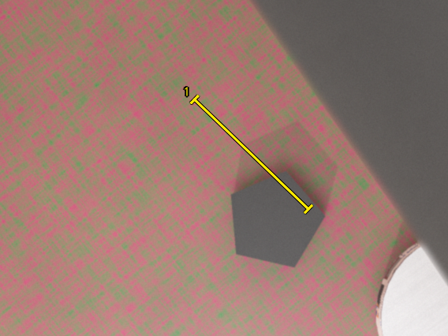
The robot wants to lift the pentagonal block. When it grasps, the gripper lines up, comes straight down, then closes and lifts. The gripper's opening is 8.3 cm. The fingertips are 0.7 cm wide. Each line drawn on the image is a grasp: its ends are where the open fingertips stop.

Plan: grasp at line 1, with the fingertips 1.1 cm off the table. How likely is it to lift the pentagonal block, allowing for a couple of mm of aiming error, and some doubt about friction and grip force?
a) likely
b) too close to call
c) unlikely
c
